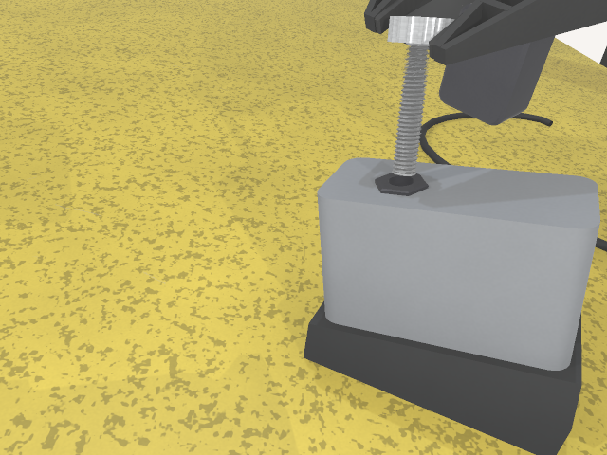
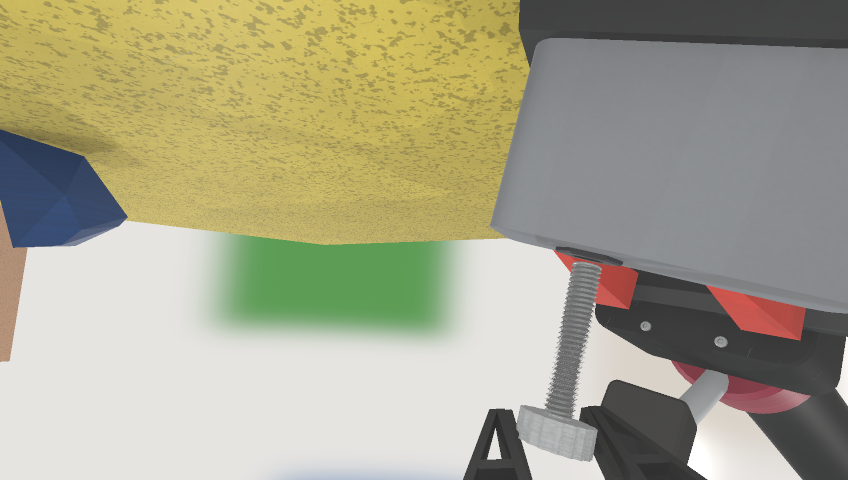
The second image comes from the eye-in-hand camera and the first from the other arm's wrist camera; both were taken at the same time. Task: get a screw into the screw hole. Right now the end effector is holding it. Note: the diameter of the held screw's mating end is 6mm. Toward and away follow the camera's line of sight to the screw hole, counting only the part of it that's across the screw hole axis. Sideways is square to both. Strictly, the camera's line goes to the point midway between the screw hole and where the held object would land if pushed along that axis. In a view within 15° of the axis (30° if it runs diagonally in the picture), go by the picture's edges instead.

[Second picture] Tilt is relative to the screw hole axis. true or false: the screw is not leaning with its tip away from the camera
false
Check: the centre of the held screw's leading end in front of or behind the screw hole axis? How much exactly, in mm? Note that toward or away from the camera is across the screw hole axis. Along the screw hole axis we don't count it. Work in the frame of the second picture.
1.5 mm in front
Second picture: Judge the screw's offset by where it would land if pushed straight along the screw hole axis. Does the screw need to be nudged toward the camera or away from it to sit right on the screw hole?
Away from it
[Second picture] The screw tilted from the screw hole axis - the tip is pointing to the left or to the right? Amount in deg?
2.8° left
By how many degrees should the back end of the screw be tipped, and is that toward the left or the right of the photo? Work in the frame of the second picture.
2.8°, toward the left.
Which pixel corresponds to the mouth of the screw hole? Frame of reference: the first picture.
[401, 180]
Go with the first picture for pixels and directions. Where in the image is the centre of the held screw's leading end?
[403, 173]
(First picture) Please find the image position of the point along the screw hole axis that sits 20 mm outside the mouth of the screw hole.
[402, 100]
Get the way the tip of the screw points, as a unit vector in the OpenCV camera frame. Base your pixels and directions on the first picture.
[-0.05, 0.94, 0.35]
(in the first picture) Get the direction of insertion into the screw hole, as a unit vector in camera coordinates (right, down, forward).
[0.07, 0.88, 0.47]
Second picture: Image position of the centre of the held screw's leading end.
[587, 265]
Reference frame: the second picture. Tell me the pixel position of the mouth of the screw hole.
[587, 258]
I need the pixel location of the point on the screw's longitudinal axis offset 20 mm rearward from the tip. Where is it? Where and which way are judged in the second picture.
[568, 362]
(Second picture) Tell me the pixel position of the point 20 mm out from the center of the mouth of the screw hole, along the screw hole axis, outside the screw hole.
[564, 351]
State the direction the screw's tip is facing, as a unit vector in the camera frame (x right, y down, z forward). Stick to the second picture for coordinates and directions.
[0.26, -0.94, 0.20]
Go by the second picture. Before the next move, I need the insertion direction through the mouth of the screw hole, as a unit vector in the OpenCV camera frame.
[0.25, -0.97, 0.02]
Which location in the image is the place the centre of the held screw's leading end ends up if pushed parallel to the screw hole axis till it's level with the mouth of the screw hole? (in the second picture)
[588, 258]
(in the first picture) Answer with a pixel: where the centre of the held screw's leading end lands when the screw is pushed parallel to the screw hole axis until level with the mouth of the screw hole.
[403, 178]
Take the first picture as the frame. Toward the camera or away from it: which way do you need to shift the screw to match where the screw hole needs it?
Toward
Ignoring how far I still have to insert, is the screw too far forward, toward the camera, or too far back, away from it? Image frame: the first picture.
It's too far back.
